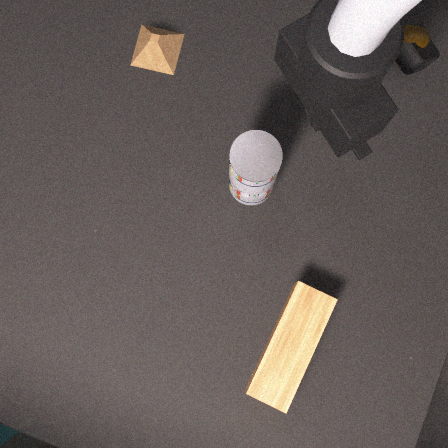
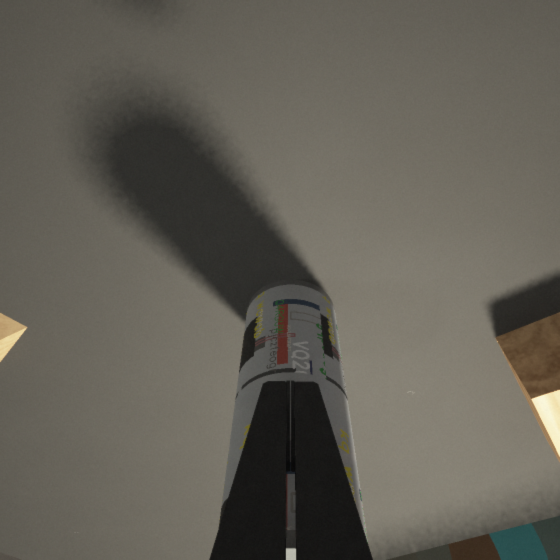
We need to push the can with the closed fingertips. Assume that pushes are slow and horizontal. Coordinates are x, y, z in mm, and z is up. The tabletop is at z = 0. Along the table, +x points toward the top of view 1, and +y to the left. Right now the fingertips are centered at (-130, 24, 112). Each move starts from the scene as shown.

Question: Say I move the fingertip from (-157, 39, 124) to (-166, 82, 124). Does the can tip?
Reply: Yes.

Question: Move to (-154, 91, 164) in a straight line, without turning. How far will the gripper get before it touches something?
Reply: All the way

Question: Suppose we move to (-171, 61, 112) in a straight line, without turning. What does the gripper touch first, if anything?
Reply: The can

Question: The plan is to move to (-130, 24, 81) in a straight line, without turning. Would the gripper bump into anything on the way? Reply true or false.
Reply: false

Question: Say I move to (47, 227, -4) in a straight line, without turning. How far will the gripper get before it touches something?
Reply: About 226 mm
